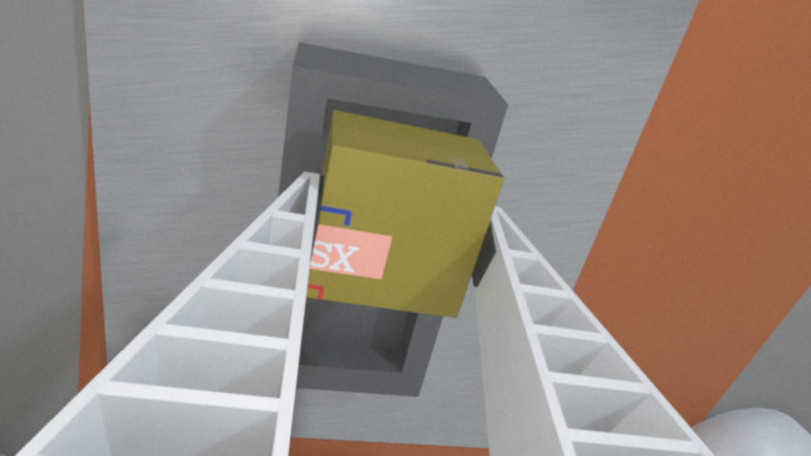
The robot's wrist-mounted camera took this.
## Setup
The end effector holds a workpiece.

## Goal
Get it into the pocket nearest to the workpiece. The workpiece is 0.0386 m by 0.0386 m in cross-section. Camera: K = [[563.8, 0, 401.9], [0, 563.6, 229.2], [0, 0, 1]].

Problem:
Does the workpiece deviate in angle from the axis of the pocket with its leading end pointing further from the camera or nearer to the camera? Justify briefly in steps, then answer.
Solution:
Leading end at (390, 192)
20 mm back along its center line: (397, 225)
If it were straight, that would be at (397, 229)
The difference has a component of 4.0 px nearer to the camera
At about 3.55 px/mm, that's 4.0 / 3.55 = 1.1 mm
Its tail end leans asin(1.1 / 20) = 3° that way, so its leading end points further from the camera
Answer: further
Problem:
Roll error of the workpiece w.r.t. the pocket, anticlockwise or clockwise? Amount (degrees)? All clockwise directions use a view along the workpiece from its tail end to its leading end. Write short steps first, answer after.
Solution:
Across its leading end, its midline runs from (320, 179) to (458, 204)
Matched to the pocket, that would run from (319, 181) to (458, 202)
So it's rolled about 2° clockwise
Answer: clockwise, 2°
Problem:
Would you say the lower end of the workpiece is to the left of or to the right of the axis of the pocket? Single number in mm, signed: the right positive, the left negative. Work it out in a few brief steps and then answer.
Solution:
Leading end at (390, 192), pocket at (386, 177)
Gap along the axis ≈ 9.3 mm
Pushed straight in, it lands at (388, 177)
Its miss has a component of 1.2 px to the right
Scale that way ≈ 3.49 px/mm
Offset = 1.2 / 3.49 = 0.3 mm
Answer: 0.3
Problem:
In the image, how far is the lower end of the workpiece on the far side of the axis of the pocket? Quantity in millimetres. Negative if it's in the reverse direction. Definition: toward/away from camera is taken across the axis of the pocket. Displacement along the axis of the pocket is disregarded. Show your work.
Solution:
Leading end at (390, 192), pocket at (386, 177)
Gap along the axis ≈ 9.3 mm
Pushed straight in, it lands at (388, 177)
Its miss has a component of 0.5 px further from the camera
Scale that way ≈ 3.16 px/mm
Offset = 0.5 / 3.16 = 0.2 mm
Answer: 0.2
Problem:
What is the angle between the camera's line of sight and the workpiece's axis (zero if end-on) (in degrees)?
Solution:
24°
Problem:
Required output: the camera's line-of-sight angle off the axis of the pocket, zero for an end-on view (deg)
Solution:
26°
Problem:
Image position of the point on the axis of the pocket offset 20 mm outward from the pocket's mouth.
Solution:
(392, 210)
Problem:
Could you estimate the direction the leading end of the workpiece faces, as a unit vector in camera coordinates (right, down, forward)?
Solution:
[-0.10, -0.46, 0.88]
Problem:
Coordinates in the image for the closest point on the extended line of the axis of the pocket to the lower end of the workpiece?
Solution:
(389, 191)
